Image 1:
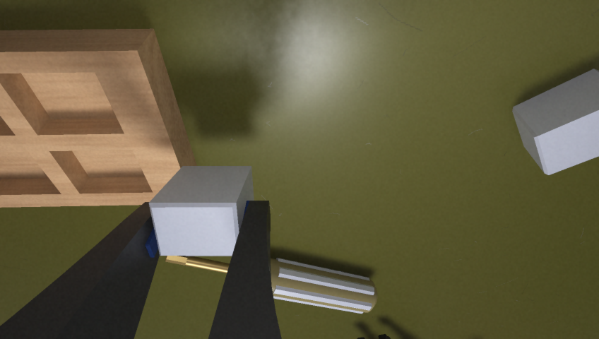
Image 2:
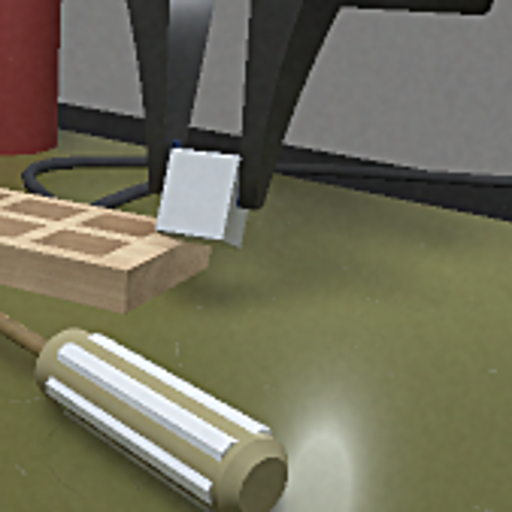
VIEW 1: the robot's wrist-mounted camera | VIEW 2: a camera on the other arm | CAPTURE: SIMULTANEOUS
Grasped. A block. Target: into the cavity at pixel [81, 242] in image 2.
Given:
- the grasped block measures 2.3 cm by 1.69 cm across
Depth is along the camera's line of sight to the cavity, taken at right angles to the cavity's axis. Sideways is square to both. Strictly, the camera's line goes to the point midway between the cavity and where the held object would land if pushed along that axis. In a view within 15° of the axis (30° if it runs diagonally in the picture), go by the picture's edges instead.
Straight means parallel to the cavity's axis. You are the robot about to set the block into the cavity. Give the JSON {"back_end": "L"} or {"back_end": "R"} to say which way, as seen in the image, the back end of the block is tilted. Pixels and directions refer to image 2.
{"back_end": "R"}
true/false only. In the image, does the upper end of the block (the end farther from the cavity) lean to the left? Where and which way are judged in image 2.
false
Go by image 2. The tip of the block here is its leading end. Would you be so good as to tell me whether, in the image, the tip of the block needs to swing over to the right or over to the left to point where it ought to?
It needs to swing 8° over to the right.
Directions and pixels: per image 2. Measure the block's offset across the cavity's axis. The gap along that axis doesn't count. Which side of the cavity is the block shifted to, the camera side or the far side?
The camera side, 20 mm.
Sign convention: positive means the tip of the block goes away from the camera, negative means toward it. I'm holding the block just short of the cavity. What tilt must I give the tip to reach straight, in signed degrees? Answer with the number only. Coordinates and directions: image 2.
20
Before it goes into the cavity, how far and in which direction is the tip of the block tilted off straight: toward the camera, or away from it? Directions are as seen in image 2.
20° toward the camera
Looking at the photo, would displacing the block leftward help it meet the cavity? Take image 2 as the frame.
Yes
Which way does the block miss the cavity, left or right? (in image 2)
right
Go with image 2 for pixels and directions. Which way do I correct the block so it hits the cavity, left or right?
left
